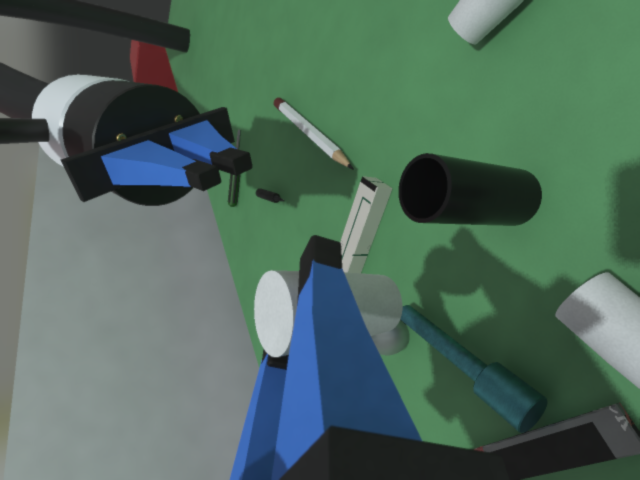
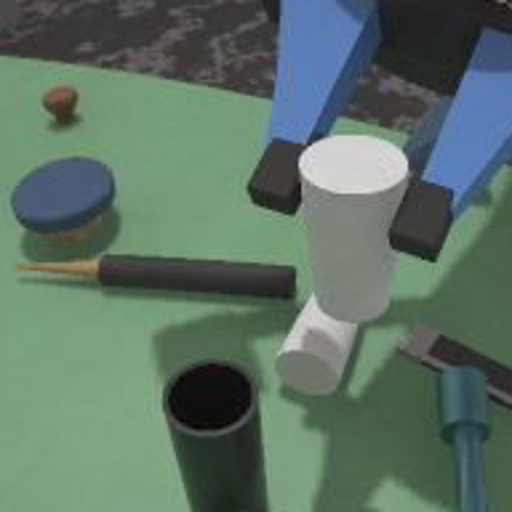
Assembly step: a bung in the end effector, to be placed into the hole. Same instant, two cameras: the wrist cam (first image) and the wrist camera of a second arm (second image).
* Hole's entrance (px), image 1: [422, 188]
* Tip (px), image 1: [381, 302]
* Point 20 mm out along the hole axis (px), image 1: [381, 184]
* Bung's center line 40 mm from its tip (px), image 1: [275, 312]
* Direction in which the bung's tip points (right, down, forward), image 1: [0.83, 0.03, 0.56]
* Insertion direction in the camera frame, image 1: [0.84, 0.01, 0.54]
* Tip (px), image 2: [352, 296]
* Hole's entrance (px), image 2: [210, 396]
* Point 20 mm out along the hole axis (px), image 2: [201, 347]
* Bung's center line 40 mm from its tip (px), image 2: [353, 166]
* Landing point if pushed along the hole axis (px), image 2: [349, 351]
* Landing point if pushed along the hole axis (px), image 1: [426, 297]

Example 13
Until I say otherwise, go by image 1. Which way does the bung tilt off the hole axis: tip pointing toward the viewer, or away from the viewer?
Away

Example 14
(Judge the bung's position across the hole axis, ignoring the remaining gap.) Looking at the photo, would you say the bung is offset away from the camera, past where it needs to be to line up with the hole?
No

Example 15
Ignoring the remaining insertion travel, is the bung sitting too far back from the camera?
No.

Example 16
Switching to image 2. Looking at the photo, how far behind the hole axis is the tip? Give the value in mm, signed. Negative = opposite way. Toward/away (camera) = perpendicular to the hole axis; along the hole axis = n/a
+13.6

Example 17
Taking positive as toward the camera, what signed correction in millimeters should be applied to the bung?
+13.6 mm
